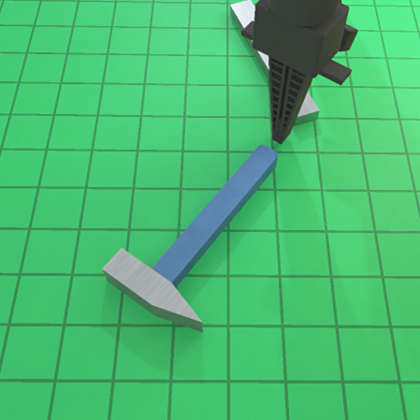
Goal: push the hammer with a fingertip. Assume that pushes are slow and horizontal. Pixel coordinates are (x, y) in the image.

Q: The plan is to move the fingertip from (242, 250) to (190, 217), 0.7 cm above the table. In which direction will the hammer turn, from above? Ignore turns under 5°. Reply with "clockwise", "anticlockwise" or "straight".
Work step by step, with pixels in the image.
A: In the image, it goes mostly left.
The center of mass is at (156, 280).
The push's line passes above the center of mass.
Pushing left, above the center of mass, turns it counterclockwise.
Answer: anticlockwise
